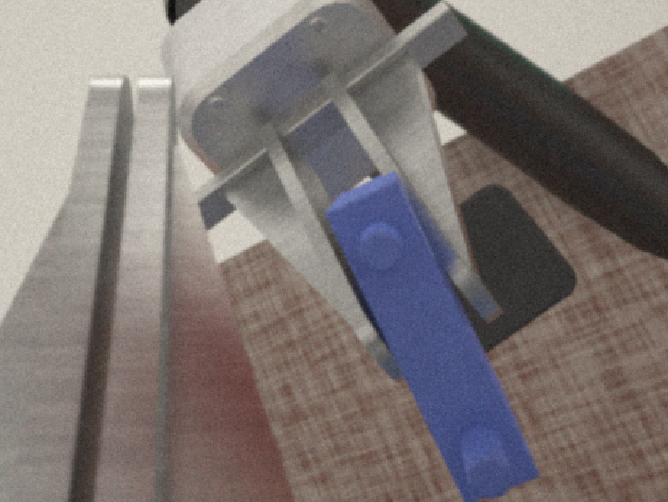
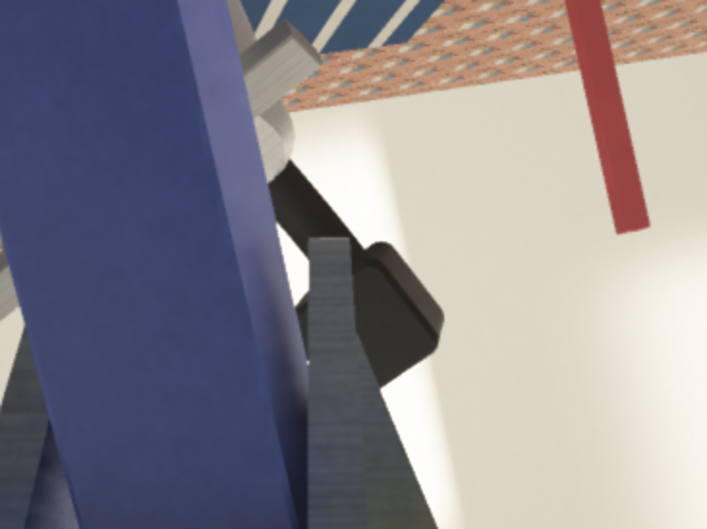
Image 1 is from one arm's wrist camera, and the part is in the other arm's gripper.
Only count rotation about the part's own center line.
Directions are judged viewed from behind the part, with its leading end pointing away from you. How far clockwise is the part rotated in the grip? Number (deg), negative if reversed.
-11
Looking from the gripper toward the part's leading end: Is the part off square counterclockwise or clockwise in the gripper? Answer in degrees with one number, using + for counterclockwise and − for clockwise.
11
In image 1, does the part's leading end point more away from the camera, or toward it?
toward
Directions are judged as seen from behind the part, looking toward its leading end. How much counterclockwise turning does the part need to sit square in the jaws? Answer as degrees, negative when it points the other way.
-11
